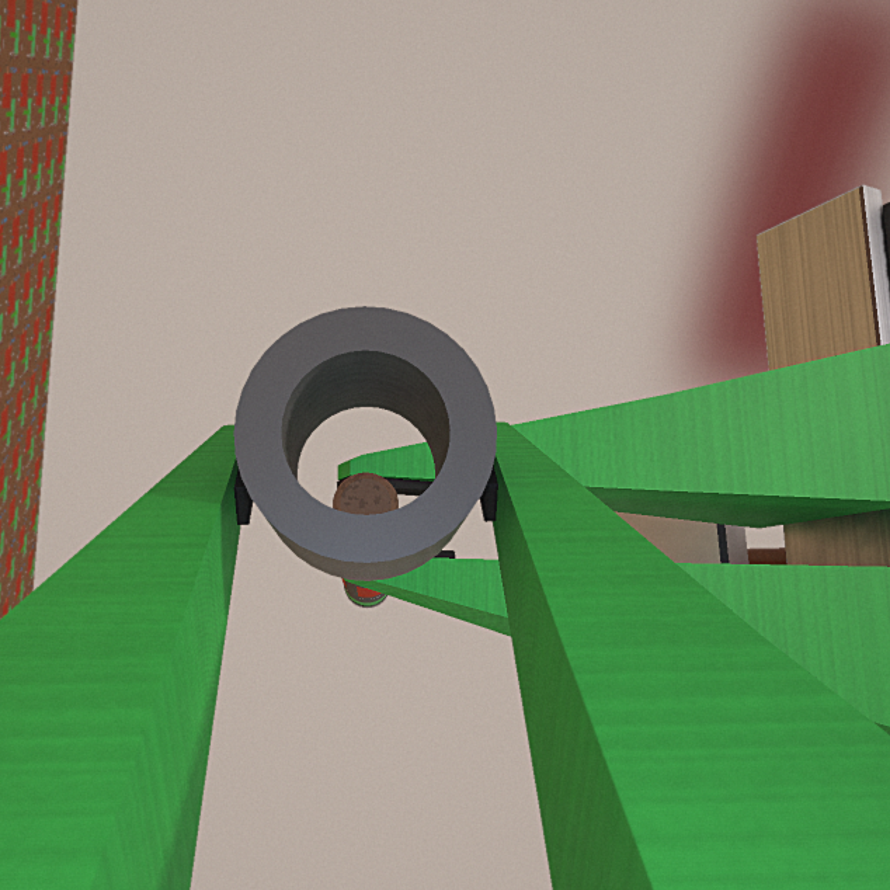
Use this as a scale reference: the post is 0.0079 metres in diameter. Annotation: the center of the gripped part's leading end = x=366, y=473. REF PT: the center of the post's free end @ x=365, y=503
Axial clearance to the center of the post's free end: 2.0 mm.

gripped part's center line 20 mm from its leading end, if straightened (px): x=366, y=435

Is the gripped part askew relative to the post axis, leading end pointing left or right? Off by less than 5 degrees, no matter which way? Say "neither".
neither
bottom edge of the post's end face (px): x=365, y=529

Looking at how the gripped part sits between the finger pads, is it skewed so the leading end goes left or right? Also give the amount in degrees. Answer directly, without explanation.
0.0 degrees
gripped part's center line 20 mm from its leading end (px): x=366, y=435
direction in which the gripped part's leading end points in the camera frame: [-0.03, 0.19, 0.98]
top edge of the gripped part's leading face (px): x=367, y=370

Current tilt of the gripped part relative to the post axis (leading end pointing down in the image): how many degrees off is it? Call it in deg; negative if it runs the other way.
0.0
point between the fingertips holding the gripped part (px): x=366, y=437

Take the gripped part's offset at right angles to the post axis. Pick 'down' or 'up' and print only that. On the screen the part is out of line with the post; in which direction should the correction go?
down
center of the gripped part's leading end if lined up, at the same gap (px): x=365, y=501
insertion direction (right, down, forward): [-0.03, 0.19, 0.98]
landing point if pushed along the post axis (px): x=366, y=476
